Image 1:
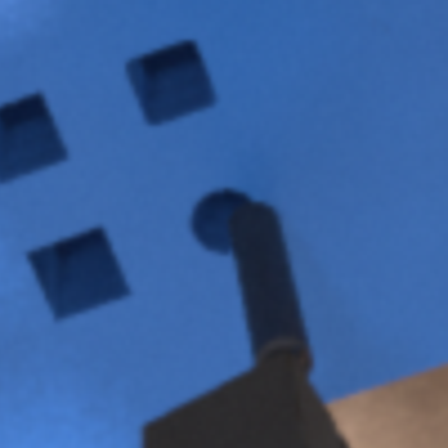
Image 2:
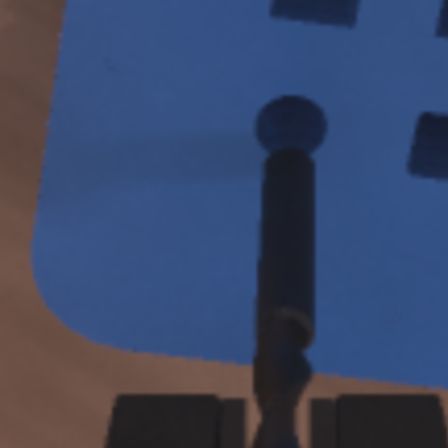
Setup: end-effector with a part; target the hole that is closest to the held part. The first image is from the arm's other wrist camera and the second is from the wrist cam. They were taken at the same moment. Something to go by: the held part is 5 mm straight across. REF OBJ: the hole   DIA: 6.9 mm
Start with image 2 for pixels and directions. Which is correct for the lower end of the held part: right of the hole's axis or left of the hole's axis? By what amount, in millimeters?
0.4 mm left
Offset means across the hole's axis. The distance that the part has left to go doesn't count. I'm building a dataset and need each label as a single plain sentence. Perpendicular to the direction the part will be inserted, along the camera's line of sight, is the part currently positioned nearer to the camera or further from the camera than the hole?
It is positioned further from the camera.
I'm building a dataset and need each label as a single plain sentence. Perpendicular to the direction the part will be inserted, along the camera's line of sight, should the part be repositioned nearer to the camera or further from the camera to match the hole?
It should be repositioned nearer to the camera.
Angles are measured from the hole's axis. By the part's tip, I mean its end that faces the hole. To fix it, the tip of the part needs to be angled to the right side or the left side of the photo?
It needs to be angled to the left side.
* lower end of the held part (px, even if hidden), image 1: (253, 222)
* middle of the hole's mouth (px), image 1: (226, 221)
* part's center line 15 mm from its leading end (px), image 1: (269, 298)
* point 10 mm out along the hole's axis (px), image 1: (232, 265)
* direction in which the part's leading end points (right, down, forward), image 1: [-0.08, -0.58, 0.81]
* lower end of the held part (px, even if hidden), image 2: (289, 167)
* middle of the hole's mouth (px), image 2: (291, 127)
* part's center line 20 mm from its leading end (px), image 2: (285, 288)
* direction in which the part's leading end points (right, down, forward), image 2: [0.02, -0.41, 0.91]
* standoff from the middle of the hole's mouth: 2.9 mm
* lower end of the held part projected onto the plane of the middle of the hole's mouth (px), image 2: (288, 152)
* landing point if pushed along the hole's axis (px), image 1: (251, 210)
